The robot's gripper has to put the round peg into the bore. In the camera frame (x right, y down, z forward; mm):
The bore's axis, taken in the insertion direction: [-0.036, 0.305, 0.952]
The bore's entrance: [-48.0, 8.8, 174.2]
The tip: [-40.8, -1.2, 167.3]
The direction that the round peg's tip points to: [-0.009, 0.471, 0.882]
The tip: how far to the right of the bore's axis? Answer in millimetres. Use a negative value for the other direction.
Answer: 6.9

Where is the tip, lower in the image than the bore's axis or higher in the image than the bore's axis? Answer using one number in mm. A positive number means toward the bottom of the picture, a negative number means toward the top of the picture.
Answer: -7.4

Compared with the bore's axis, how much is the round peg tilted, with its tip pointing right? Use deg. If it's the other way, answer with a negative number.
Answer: 2

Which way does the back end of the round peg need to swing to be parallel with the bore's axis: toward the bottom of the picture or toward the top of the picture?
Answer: Down
